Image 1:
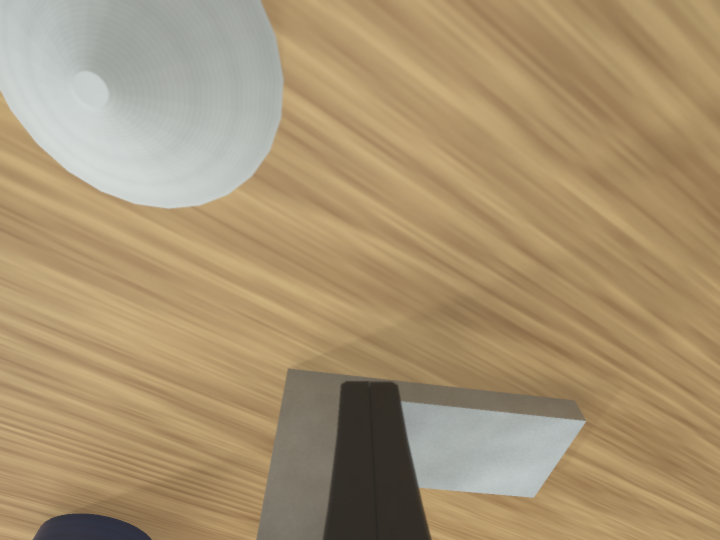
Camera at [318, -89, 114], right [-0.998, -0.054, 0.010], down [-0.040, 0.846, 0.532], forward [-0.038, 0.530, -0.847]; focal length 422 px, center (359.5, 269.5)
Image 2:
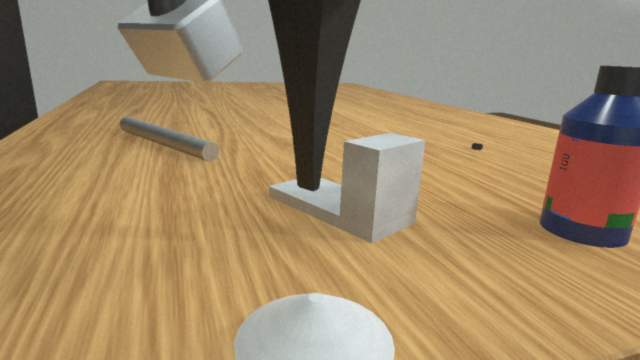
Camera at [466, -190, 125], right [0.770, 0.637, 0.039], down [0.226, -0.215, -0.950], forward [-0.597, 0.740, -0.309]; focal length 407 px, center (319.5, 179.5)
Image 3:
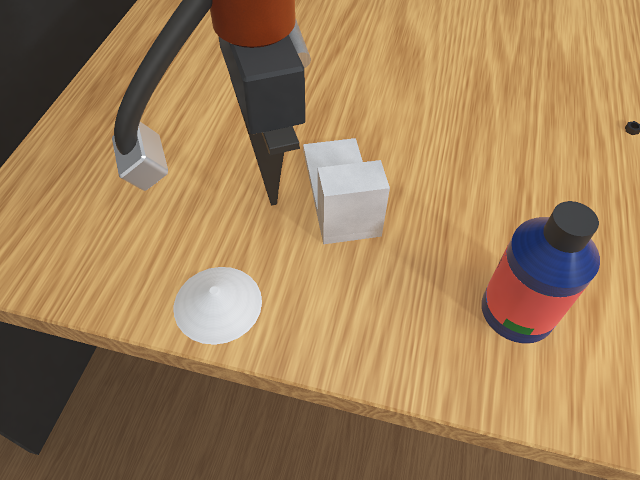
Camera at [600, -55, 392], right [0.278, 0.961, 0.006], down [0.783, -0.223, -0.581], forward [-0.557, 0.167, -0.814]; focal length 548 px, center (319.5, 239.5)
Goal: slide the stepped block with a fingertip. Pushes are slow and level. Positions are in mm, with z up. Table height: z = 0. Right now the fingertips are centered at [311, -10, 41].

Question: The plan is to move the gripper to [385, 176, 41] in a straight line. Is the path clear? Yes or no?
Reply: No
